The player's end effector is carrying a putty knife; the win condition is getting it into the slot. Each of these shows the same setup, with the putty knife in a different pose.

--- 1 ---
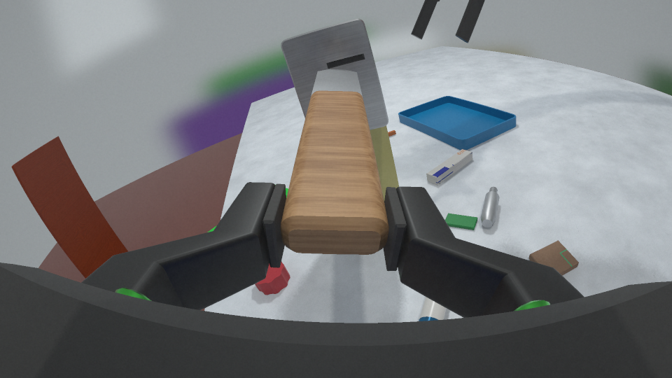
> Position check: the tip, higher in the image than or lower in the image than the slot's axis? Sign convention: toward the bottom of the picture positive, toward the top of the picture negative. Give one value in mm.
3.6

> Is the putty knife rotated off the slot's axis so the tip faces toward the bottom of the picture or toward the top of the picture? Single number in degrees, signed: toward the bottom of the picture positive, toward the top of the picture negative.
-6

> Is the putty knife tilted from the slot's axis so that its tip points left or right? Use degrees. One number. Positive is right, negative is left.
0

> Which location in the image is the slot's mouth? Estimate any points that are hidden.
x=345, y=61

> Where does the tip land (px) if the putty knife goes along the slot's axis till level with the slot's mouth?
x=337, y=66

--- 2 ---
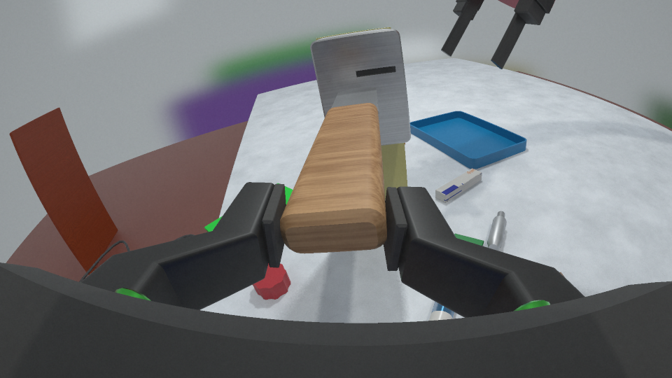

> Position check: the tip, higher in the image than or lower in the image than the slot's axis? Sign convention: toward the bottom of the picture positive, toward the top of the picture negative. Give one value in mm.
10.5

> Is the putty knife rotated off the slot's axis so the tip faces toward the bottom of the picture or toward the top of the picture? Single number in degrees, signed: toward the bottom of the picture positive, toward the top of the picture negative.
0

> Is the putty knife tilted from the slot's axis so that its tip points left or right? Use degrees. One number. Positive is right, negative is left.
3

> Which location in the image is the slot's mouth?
x=375, y=71

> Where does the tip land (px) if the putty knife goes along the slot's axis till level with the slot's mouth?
x=357, y=85

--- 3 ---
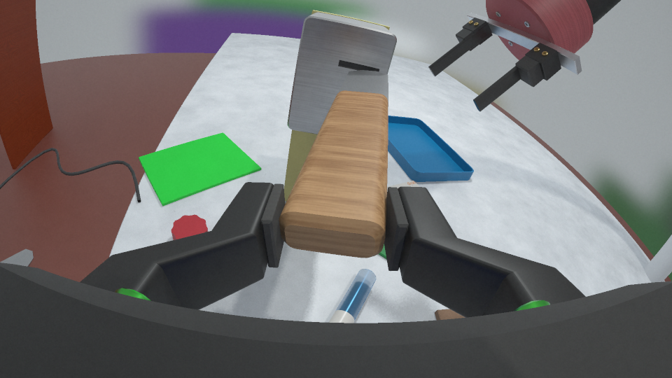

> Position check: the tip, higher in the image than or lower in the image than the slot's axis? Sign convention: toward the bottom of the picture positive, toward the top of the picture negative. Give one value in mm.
1.1

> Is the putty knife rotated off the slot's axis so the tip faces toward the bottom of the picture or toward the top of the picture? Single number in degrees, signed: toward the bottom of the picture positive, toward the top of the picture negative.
0

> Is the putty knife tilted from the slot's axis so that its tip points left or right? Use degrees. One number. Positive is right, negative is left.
7

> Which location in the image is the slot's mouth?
x=358, y=67

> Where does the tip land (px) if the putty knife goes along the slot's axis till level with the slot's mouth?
x=368, y=69

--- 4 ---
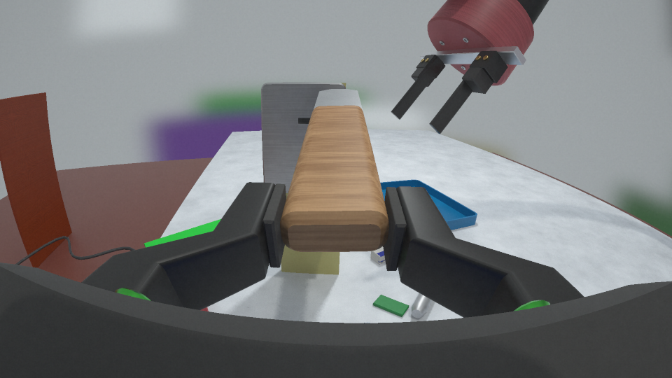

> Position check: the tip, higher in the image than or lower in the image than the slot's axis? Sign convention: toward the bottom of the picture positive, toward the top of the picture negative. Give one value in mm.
-22.6

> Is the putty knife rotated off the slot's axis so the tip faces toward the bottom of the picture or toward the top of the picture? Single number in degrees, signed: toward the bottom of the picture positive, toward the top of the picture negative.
-11

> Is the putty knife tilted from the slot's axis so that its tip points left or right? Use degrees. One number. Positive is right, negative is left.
0

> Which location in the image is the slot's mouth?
x=317, y=121

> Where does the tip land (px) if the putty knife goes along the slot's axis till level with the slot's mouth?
x=338, y=89
